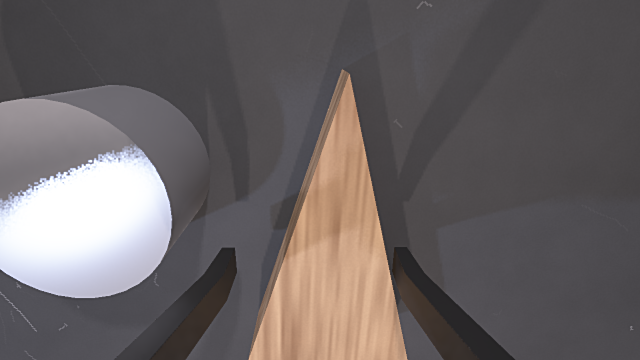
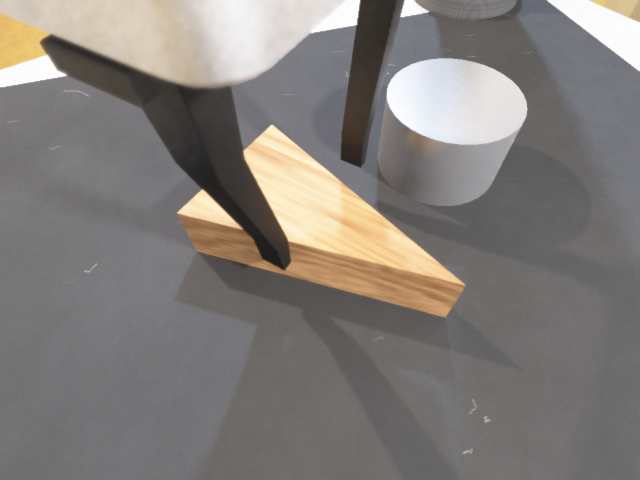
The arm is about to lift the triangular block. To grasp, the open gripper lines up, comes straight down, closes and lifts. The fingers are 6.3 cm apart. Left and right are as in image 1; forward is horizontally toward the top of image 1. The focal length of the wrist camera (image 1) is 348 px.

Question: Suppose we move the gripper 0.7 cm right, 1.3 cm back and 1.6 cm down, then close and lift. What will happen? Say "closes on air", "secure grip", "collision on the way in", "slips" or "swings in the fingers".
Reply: secure grip

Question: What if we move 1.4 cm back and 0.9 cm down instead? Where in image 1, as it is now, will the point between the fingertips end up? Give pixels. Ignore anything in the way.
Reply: (315, 276)

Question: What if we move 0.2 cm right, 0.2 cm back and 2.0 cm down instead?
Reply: (319, 239)
